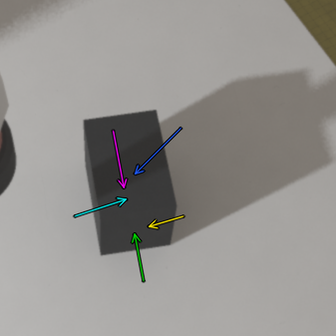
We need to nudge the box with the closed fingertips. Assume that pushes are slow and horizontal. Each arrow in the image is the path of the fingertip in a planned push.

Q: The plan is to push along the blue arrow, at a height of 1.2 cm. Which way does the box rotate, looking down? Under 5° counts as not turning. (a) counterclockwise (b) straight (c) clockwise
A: a
